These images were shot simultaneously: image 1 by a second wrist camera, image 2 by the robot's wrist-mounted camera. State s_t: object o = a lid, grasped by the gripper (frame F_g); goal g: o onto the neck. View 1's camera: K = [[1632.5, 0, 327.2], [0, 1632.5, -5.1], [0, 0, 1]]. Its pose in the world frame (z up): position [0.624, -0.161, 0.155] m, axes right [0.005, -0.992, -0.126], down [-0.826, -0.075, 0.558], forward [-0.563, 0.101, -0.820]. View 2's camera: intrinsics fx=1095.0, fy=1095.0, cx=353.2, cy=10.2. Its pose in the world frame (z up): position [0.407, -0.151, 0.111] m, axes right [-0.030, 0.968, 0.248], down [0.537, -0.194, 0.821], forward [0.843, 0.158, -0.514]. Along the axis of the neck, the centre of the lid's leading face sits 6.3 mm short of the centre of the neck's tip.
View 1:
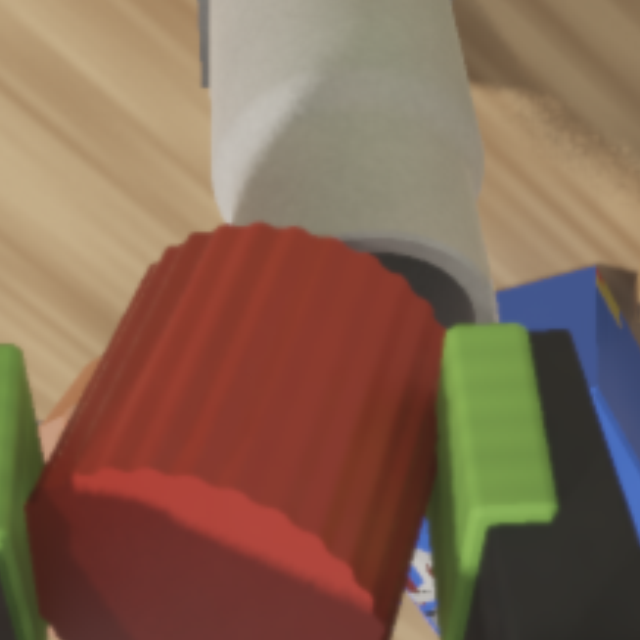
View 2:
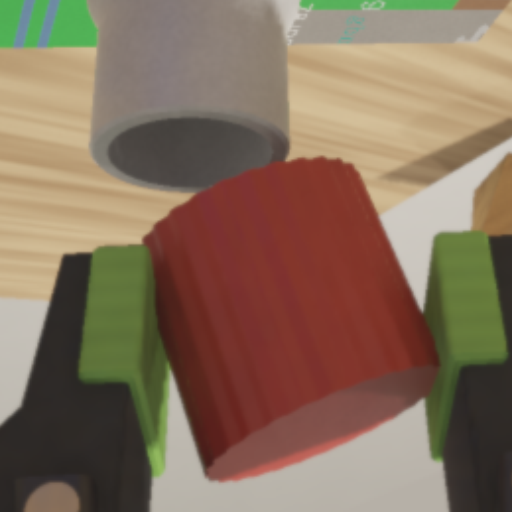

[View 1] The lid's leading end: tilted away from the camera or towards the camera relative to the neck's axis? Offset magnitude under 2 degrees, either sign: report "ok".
ok

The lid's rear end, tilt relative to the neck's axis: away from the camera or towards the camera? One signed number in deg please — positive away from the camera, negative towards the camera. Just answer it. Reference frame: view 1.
-1

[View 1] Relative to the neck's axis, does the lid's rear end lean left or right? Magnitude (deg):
19 degrees left
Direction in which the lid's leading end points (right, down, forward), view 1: [0.26, -0.54, 0.80]
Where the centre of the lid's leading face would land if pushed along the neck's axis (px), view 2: [250, 169]
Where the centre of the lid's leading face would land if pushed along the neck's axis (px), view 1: [290, 295]
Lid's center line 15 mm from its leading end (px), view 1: [236, 498]

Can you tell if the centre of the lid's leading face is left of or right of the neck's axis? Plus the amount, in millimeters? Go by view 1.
6 mm left

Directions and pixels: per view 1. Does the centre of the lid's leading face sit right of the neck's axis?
No
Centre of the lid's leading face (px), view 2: [251, 220]

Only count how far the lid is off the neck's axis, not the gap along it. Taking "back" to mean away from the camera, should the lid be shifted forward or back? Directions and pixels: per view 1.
back

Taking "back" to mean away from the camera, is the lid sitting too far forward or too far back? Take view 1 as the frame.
too far forward
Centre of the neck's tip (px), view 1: [367, 332]
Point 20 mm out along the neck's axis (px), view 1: [391, 526]
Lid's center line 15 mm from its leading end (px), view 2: [297, 341]
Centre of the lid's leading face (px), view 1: [294, 351]
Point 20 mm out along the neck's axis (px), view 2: [186, 329]
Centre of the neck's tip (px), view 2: [190, 154]

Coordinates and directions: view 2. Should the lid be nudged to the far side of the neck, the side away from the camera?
No

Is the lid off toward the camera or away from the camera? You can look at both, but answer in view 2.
away from the camera

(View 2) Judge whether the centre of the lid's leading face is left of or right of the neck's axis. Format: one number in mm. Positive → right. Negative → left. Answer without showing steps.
7

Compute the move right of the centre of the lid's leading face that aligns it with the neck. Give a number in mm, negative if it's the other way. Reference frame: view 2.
-7
